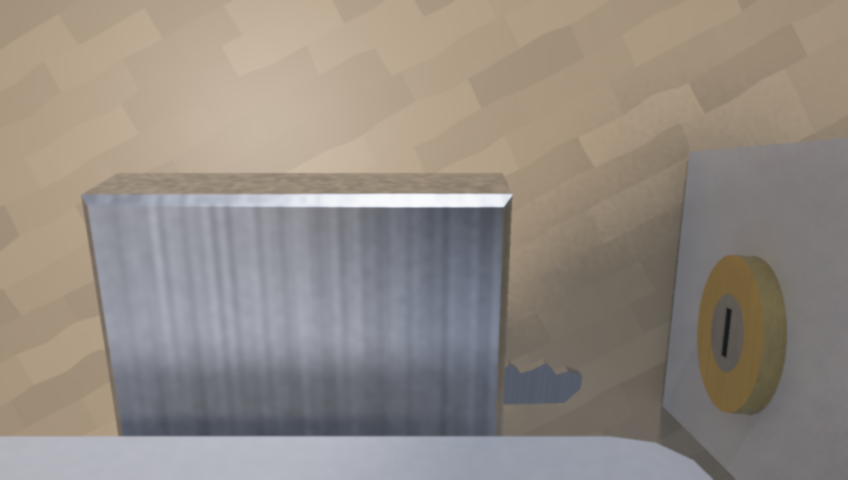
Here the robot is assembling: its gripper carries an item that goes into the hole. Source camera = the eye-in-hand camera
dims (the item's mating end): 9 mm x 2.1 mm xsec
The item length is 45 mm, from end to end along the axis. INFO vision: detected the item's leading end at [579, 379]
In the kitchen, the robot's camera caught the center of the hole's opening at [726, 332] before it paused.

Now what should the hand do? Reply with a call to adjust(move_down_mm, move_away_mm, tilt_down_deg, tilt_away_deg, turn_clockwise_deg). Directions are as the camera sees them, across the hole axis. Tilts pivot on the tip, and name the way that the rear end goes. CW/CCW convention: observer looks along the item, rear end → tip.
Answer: adjust(-11.2, -4.1, -5, 8, -13)
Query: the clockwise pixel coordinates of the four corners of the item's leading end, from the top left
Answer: [578, 371], [582, 376], [580, 388], [577, 383]
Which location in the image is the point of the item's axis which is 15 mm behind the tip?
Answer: [505, 381]
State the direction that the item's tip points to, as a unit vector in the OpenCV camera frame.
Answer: [0.99, 0.00, 0.14]
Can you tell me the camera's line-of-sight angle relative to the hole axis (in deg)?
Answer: 67 degrees
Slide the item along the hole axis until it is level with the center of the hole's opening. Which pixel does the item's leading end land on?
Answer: [716, 390]
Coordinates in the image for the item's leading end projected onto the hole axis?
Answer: [587, 322]
